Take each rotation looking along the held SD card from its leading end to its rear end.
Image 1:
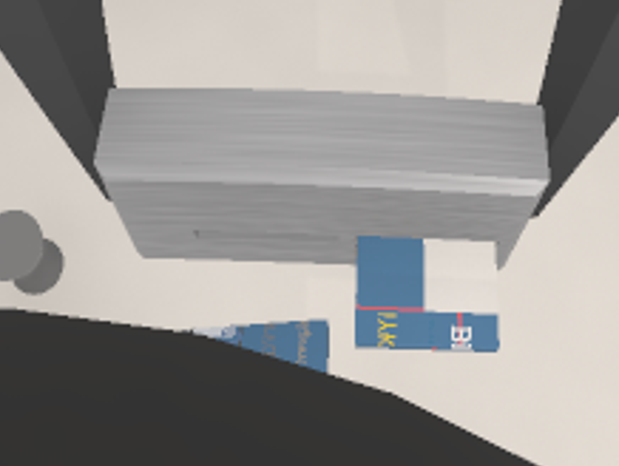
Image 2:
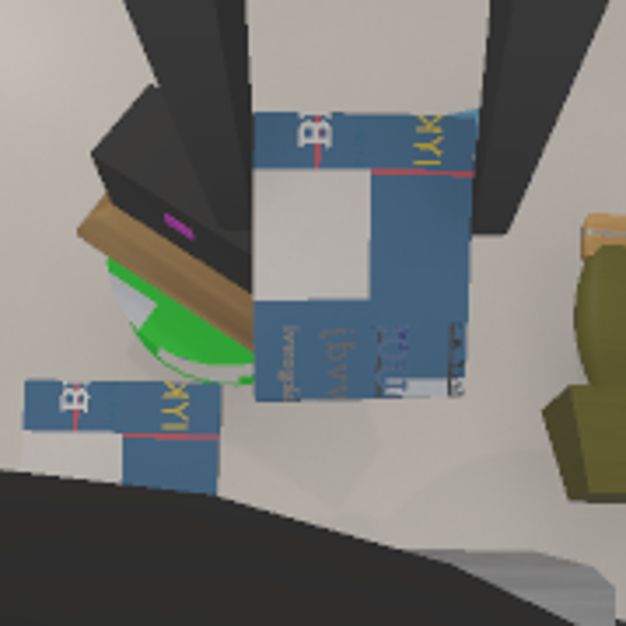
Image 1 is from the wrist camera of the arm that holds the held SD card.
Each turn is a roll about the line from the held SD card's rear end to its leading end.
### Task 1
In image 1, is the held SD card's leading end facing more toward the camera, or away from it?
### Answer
away

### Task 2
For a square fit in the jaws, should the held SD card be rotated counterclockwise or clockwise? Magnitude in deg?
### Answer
counterclockwise, 10°

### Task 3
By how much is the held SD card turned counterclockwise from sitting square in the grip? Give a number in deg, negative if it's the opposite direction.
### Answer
-10
